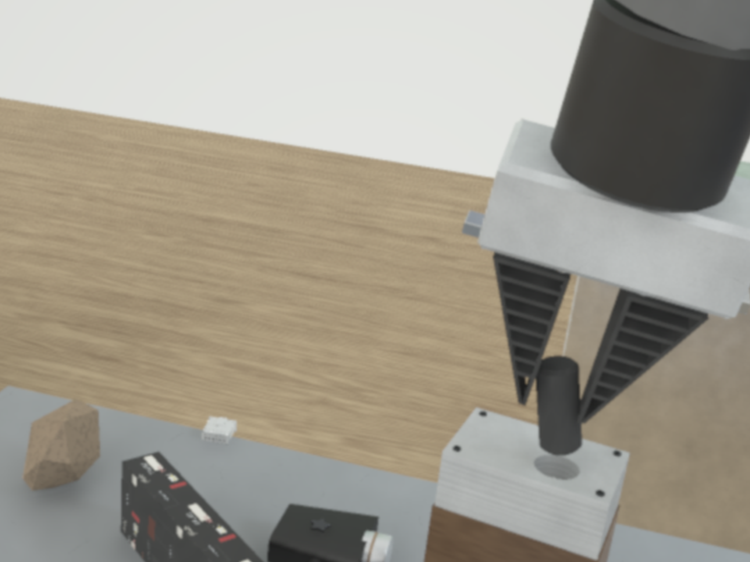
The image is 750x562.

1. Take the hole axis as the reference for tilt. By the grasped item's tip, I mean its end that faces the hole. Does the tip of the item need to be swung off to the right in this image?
No.
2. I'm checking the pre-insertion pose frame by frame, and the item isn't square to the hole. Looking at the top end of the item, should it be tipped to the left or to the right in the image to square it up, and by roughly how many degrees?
To the right, about 12°
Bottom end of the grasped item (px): x=560, y=446
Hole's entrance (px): x=556, y=466
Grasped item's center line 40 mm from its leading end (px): x=557, y=371
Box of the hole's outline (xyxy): [534, 454, 579, 479]
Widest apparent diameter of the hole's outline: 47 px
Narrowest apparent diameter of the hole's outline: 23 px
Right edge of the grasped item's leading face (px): x=578, y=447
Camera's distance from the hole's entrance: 49.9 cm
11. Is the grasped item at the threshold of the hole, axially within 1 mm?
No
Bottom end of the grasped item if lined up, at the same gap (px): x=560, y=447
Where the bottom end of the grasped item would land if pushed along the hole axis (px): x=556, y=466
